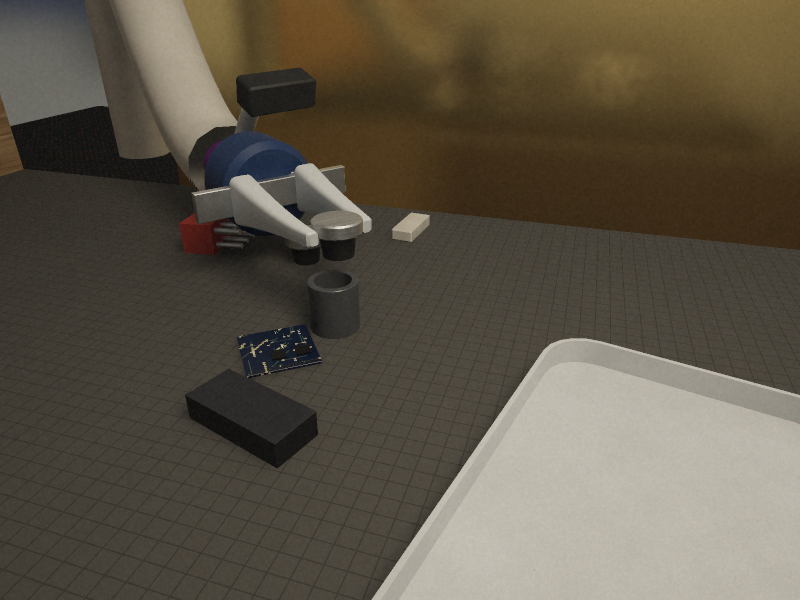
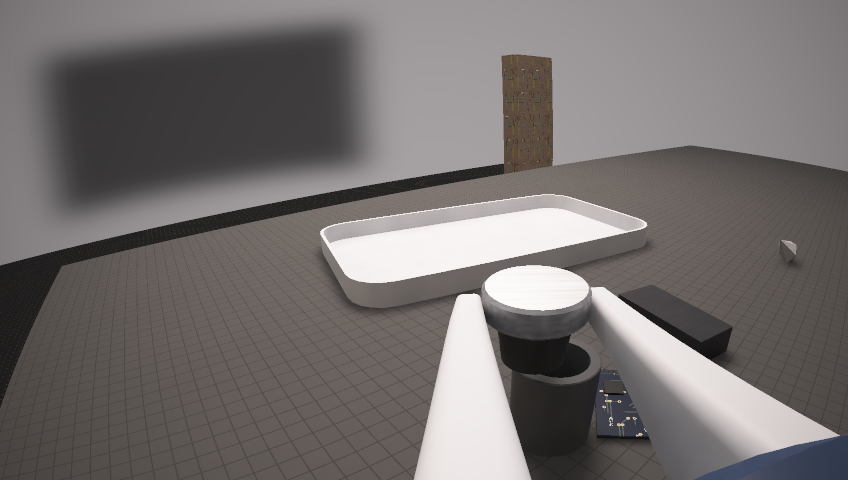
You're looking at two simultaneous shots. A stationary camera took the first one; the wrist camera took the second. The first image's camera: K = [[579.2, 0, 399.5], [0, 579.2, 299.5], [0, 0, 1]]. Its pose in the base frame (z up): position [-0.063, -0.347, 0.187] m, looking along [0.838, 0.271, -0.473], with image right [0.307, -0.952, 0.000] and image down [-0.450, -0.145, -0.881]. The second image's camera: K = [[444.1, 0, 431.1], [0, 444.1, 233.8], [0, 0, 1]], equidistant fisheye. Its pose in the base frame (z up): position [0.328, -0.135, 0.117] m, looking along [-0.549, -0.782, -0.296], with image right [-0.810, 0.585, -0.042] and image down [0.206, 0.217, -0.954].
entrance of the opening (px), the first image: (332, 280)
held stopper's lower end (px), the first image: (338, 254)
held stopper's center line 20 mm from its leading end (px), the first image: (337, 224)
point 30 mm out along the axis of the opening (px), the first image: (330, 233)
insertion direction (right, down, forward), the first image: [0.00, 0.88, 0.47]
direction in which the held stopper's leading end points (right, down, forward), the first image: [0.01, 0.89, 0.46]
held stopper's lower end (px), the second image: (532, 355)
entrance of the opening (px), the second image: (557, 358)
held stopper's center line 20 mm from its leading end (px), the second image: (536, 297)
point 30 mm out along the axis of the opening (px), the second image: (564, 277)
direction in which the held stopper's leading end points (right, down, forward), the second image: [0.05, 0.95, 0.31]
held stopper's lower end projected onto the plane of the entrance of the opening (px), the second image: (530, 380)
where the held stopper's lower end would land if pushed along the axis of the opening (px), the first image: (339, 268)
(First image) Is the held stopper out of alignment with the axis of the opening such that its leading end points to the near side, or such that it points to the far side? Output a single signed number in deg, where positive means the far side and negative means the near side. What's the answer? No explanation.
-1.2
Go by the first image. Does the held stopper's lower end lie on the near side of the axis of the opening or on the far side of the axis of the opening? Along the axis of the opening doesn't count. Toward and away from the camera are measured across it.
far side
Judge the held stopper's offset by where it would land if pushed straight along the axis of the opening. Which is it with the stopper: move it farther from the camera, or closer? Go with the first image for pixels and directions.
Move it closer to the camera, 15.7 mm.
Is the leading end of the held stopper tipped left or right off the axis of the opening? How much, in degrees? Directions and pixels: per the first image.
right, 0.2°
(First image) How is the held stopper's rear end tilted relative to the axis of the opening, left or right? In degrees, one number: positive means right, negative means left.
-0.2
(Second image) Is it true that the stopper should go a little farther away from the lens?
Yes
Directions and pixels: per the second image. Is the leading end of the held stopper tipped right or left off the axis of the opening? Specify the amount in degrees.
right, 0.1°
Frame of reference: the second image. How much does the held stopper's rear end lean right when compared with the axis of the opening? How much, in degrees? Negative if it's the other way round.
-0.1
